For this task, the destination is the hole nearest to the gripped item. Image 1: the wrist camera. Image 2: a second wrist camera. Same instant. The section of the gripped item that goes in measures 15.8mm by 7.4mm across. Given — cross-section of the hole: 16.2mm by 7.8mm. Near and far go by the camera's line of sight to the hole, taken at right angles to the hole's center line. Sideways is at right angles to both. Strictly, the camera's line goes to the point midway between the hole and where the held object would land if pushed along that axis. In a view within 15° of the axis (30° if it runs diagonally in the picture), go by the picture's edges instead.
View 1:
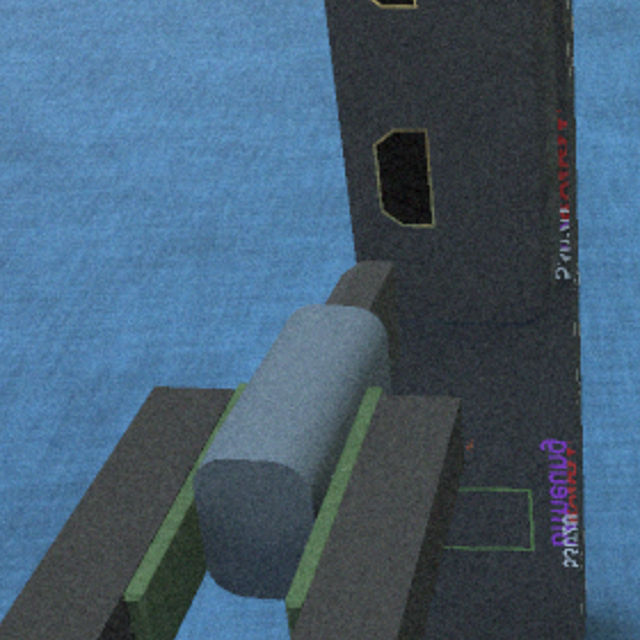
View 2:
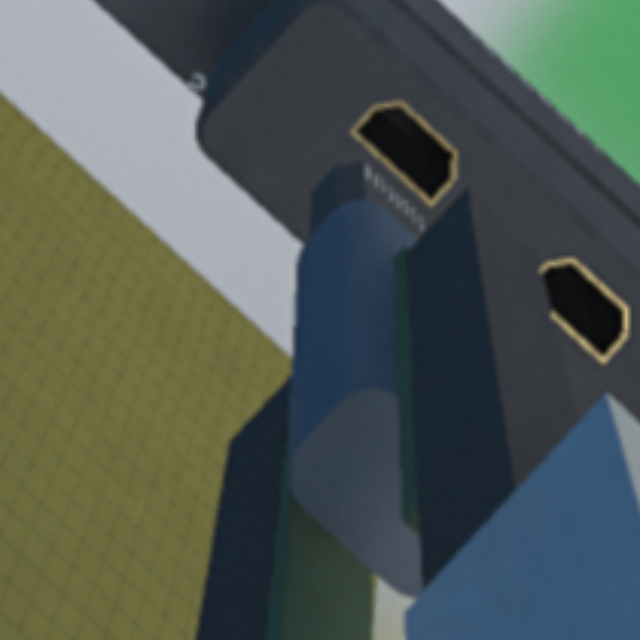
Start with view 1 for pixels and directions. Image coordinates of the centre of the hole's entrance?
(404, 178)

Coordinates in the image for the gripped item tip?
(371, 309)

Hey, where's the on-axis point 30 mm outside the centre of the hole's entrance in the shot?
(362, 270)

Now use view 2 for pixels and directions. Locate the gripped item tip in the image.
(373, 210)

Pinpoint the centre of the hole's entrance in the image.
(410, 147)

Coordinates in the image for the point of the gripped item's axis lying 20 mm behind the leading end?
(381, 301)

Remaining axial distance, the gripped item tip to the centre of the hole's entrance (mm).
28 mm

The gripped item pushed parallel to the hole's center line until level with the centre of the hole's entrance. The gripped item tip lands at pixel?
(373, 115)

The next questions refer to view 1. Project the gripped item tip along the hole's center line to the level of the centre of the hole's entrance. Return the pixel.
(408, 221)

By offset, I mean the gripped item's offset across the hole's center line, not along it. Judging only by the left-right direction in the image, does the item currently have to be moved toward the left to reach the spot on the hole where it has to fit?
Yes

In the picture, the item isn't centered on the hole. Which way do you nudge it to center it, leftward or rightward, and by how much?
Leftward, 3 mm

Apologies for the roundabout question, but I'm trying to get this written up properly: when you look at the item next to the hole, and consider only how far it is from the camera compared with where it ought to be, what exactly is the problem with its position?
It's too far from the camera

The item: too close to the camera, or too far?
Too far

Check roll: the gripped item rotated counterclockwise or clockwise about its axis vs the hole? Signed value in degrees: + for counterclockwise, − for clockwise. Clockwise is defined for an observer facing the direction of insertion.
-1

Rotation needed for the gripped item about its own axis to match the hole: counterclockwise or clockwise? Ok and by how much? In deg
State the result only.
1° counterclockwise

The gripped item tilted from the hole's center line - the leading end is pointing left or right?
right

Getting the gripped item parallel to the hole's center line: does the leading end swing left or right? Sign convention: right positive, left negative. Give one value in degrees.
-2

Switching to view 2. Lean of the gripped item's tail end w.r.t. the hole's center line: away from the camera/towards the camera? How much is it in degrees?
0°

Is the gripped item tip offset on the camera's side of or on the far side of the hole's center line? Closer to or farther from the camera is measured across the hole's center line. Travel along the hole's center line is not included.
camera's side

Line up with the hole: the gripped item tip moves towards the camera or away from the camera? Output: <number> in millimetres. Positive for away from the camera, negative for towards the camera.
5
